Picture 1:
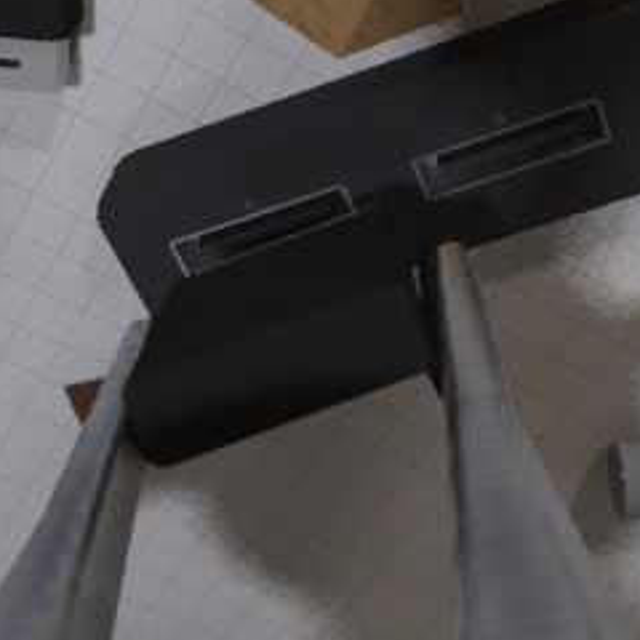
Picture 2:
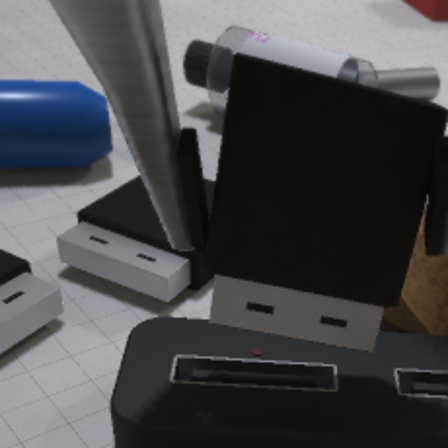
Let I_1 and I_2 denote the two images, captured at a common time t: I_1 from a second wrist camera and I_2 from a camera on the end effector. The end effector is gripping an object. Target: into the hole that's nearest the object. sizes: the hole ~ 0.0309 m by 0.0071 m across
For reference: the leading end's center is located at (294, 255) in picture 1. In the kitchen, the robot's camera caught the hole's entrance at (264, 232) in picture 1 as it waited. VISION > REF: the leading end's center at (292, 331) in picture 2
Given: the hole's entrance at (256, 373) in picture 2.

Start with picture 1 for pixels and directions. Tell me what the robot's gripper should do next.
Swing the object's back end 16° farther from the camera, pivoting on its leading end. Move the object 5.4 mm left and 3.4 mm farther from the camera. Then push it straight in.
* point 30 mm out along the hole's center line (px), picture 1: (245, 349)
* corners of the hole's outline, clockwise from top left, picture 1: (173, 244), (341, 187), (356, 221), (190, 276)
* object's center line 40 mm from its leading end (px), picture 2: (338, 109)
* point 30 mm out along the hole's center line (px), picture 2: (262, 238)
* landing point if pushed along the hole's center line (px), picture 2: (288, 374)
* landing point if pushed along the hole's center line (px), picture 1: (298, 219)
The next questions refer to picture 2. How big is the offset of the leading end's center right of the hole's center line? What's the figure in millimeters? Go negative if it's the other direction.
+6.4
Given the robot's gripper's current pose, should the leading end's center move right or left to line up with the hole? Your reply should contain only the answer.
left
